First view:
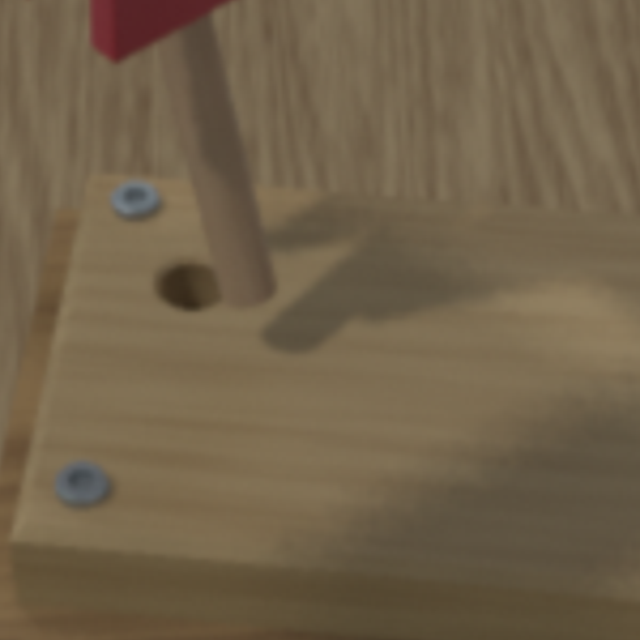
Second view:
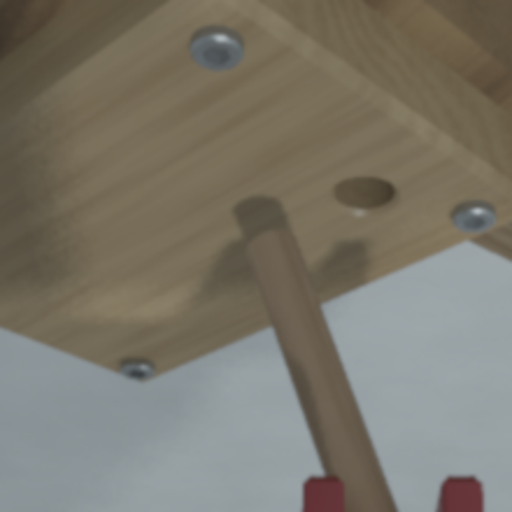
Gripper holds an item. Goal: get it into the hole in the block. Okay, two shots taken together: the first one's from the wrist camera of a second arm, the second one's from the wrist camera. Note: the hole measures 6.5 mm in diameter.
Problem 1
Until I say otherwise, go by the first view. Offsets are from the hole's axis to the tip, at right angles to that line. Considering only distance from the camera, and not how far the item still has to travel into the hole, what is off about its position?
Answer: It is too close to the camera
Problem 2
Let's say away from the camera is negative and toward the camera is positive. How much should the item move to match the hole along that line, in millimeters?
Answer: -8.1 mm
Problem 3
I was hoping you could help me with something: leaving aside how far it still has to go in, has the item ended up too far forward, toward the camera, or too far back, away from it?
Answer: forward
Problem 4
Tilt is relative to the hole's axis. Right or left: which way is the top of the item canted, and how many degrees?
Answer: Left, 14 degrees
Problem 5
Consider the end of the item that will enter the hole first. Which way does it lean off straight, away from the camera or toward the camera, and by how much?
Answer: Toward the camera, 13°
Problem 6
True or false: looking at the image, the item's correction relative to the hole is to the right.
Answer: False
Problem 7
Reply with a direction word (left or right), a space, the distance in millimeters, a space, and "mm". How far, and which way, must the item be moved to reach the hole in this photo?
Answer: left 5.4 mm
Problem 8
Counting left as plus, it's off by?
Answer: -5.4 mm
